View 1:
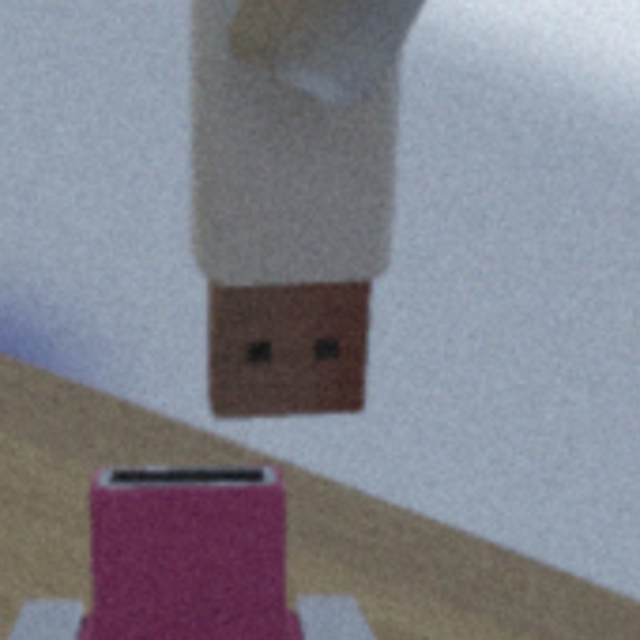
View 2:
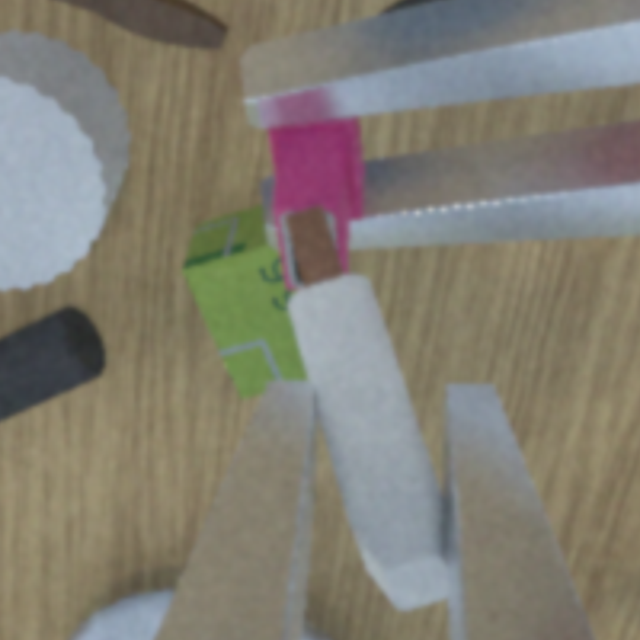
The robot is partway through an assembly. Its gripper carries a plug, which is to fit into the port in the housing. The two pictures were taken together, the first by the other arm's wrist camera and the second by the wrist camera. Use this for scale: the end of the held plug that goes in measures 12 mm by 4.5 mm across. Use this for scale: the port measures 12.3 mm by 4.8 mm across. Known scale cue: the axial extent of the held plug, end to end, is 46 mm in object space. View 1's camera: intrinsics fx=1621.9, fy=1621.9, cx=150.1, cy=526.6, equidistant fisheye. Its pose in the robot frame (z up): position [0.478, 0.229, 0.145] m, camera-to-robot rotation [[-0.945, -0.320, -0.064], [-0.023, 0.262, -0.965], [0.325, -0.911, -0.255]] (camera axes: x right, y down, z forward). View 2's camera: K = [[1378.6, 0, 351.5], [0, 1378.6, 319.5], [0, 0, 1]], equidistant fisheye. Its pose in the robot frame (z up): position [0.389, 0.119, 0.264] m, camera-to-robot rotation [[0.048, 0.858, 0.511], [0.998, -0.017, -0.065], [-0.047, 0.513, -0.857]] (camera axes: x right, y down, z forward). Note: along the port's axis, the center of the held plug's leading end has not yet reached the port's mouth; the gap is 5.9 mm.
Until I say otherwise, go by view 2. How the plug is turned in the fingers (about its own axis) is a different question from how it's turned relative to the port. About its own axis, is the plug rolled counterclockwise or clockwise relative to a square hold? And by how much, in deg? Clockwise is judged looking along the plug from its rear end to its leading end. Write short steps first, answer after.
Across its leading end, its midline runs from [294, 249] to [332, 237]
Square in the fingers, that would run from [294, 247] to [332, 240]
So it's rolled about 11° counterclockwise
So: Counterclockwise, 11 deg
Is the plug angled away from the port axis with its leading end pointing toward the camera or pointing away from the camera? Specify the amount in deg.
Away, 3 deg
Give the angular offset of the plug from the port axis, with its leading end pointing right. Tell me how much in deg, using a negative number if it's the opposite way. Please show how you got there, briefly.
Leading end at [313, 243]
30 mm back along its center line: [377, 451]
If it were straight, that would be at [300, 463]
The difference has a component of 76.6 px right
At about 9.87 px/mm, that's 76.6 / 9.87 = 7.8 mm
Its rear end leans asin(7.8 / 30) = 15° that way, so its leading end points left
So: -15
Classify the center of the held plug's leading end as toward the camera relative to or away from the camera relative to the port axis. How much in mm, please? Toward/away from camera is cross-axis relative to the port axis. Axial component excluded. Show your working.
View 2: leading end at [313, 243], port at [311, 250]
View 1: leading end at [285, 405], port at [187, 476]
Let g be the gap along the axis, d the offset away from view 2's camera, and s the offset to the right in view 2
s ≈ 0.2 mm
In view 2 it looks -0.8 mm out along the axis: 0.75 g + 0.66 d = -0.8
In view 1 it looks 7.8 mm across the axis (right is positive): -0.99 d - 0.13 s = 7.8
Solving: g = 5.9 mm, d = -7.9 mm
So: Toward, 7.9 mm
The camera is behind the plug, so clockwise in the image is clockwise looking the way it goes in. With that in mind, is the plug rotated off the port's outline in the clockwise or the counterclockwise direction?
It's rotated off in the counterclockwise direction.
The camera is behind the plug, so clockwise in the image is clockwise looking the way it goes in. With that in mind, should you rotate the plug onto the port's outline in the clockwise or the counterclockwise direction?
Rotate it in the clockwise direction.
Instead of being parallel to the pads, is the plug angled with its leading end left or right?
Left
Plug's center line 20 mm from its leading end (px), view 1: [292, 161]
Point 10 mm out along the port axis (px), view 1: [185, 352]
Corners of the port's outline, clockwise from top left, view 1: [111, 471], [262, 468], [265, 482], [108, 485]
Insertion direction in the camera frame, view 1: [0.02, 0.97, 0.26]
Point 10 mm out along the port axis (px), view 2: [307, 314]
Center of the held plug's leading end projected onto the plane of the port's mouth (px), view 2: [315, 206]
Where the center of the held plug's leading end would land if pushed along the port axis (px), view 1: [285, 478]
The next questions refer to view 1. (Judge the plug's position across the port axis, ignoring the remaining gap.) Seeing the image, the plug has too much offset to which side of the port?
The right
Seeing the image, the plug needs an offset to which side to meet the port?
The left
